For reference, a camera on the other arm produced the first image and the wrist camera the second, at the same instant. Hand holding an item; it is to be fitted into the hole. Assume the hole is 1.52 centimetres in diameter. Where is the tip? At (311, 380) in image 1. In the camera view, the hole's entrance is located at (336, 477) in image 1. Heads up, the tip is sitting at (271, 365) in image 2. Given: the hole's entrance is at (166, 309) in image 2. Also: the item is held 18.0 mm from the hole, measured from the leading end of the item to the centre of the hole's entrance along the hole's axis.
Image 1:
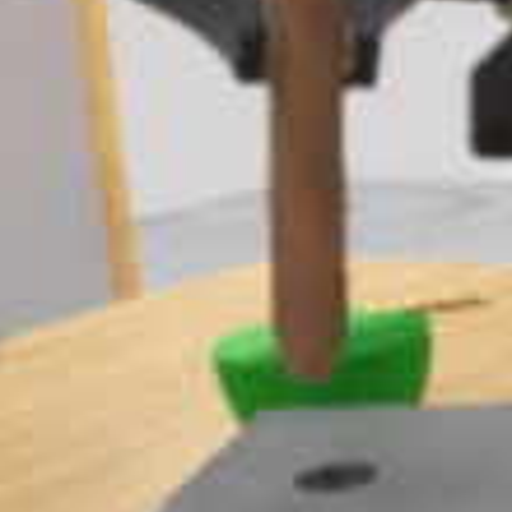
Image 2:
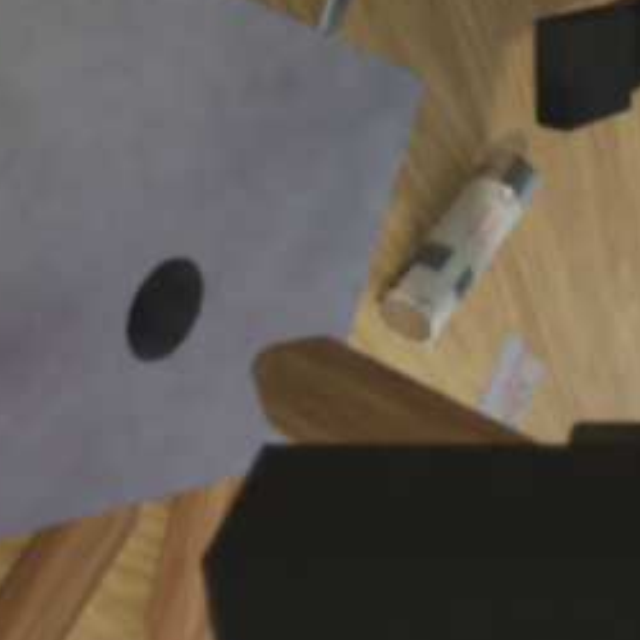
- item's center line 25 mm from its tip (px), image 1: (308, 240)
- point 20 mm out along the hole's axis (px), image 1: (322, 369)
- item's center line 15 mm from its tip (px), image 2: (340, 403)
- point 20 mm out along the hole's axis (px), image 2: (289, 353)
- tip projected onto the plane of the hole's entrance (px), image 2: (161, 325)
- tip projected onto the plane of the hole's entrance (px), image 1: (324, 477)
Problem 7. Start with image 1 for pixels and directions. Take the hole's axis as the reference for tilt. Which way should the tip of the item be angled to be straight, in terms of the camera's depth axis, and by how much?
Away from the camera, 20°
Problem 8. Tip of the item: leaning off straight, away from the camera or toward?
Toward
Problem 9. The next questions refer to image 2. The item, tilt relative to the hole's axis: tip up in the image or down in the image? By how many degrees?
up, 6°
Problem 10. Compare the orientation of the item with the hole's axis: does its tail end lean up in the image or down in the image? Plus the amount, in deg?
down, 6°
